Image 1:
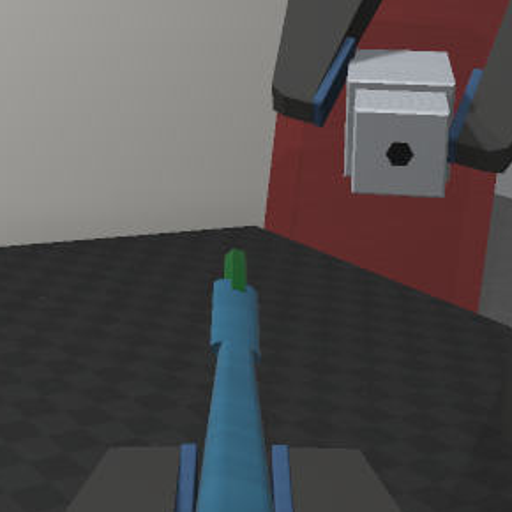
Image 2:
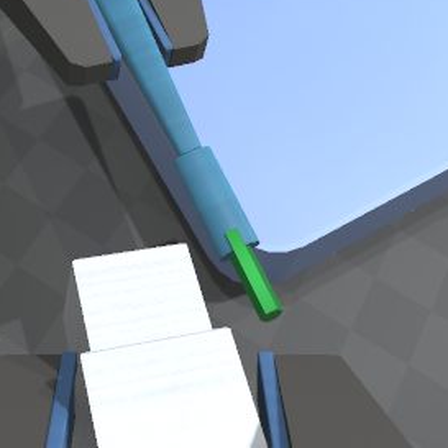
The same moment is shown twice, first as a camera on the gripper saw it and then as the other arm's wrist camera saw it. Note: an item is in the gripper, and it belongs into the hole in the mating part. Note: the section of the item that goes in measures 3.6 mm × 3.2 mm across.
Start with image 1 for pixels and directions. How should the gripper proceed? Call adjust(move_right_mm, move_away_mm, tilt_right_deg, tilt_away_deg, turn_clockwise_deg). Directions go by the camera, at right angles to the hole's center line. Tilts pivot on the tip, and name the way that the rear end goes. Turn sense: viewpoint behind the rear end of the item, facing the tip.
adjust(21.7, -21.3, -8, 1, -18)

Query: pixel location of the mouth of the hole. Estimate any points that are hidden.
(399, 154)

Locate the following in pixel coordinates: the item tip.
(235, 258)

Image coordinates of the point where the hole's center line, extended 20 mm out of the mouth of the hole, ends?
(401, 201)

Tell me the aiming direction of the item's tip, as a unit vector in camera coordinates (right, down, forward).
[0.01, -0.25, 0.97]

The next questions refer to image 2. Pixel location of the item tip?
(272, 315)

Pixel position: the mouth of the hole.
(122, 278)

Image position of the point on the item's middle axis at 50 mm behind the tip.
(144, 63)

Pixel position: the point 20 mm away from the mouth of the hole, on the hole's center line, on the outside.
(90, 147)

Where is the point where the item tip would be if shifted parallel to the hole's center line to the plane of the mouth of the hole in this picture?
(273, 318)

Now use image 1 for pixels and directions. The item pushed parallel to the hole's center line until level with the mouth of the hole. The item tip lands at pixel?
(236, 257)

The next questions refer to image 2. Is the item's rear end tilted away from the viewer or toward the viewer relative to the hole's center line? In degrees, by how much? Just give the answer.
Toward, 2 deg
